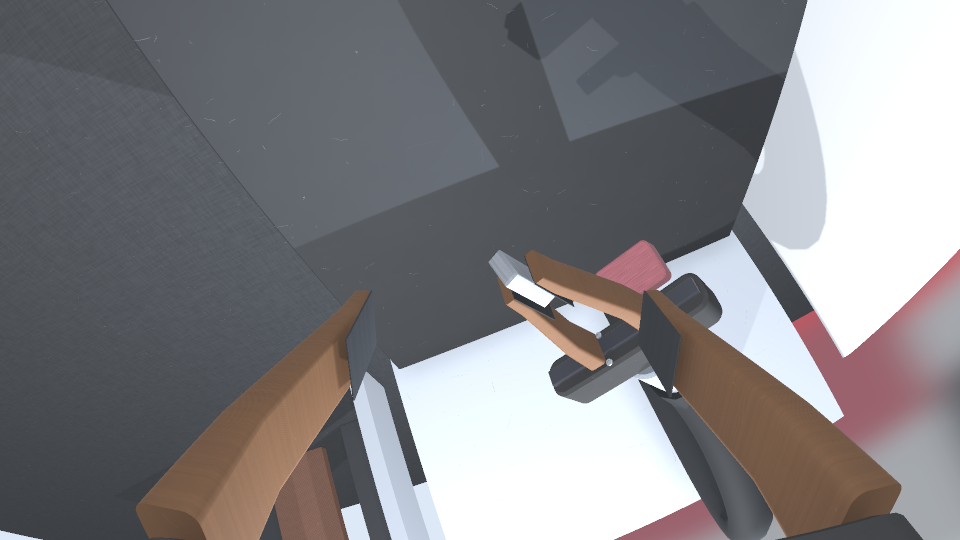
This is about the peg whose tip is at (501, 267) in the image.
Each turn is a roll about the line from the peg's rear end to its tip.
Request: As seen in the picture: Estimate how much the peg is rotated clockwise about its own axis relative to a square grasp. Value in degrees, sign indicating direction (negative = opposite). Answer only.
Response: -15.1

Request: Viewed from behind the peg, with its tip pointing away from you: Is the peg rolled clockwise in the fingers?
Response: yes

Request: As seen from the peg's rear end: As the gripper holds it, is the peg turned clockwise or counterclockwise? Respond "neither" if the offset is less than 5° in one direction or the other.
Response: clockwise

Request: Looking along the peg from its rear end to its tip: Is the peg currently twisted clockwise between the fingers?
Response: yes
